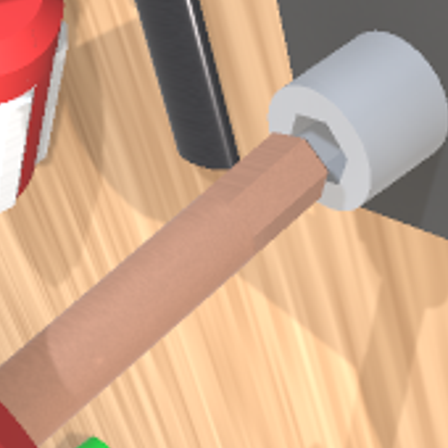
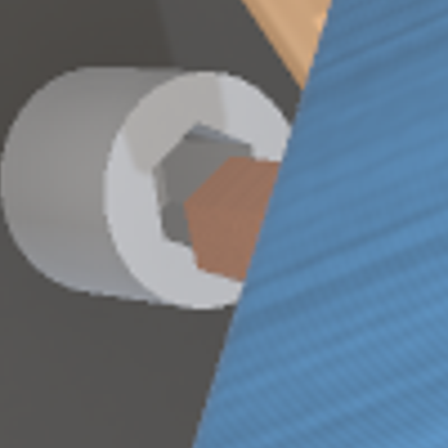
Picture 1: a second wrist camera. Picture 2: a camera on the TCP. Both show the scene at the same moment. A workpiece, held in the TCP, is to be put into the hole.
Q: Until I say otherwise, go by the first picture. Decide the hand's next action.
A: Tilt the workpiece's rear end 5.2° toward the top of the picture, pivoting on its tip. Move the workpiece 1.4 mm further from the camera. Then slide it straight in.

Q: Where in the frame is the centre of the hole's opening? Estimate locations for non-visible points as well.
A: [317, 149]

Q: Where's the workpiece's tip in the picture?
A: [300, 161]

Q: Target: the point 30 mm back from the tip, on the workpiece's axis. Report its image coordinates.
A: [59, 371]

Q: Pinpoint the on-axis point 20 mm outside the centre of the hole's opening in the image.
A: [148, 268]

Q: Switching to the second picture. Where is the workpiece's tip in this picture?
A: [237, 221]

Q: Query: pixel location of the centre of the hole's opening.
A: [208, 191]

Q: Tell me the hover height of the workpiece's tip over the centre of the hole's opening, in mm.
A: 3.0 mm

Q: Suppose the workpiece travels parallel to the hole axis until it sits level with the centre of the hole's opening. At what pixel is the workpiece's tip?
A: [203, 217]

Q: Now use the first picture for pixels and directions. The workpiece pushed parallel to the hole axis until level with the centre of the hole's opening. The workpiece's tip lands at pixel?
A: [325, 144]

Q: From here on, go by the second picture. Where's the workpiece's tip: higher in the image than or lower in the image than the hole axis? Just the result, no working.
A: Lower

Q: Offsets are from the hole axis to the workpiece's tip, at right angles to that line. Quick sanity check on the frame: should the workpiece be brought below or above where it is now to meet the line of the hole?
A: Above
